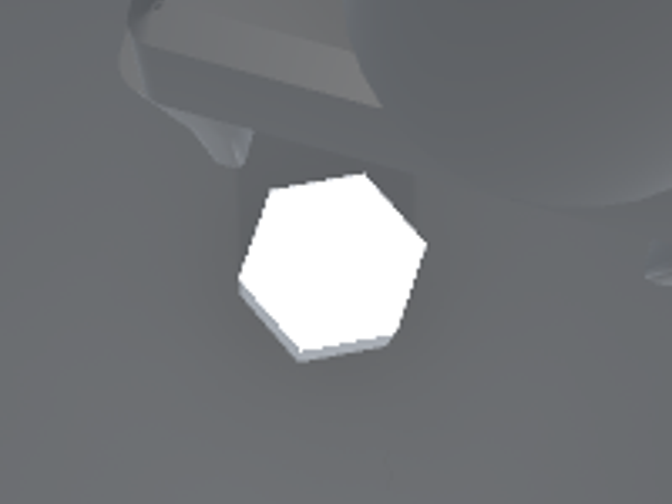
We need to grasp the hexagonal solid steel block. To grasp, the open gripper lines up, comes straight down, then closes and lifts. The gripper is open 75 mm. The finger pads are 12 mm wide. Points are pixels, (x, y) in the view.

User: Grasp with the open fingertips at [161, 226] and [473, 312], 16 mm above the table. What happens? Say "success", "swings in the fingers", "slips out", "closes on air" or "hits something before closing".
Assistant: success
